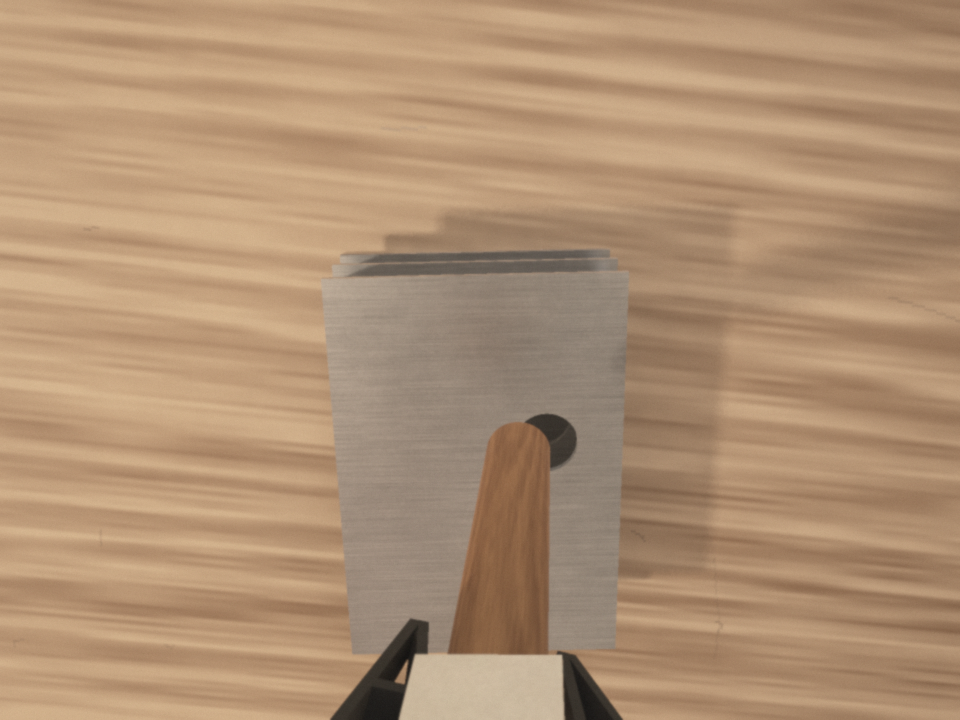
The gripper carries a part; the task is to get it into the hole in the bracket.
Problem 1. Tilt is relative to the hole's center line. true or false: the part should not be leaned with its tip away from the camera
true
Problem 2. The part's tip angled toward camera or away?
away
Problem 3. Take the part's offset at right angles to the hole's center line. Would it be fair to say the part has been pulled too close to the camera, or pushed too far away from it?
pulled
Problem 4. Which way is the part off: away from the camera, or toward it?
toward
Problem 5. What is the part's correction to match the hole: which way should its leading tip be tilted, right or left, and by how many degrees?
Left, 5 degrees
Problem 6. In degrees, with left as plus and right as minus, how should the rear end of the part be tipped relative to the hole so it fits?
-5°
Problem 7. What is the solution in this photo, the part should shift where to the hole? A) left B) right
B
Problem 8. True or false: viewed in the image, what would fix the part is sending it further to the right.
True
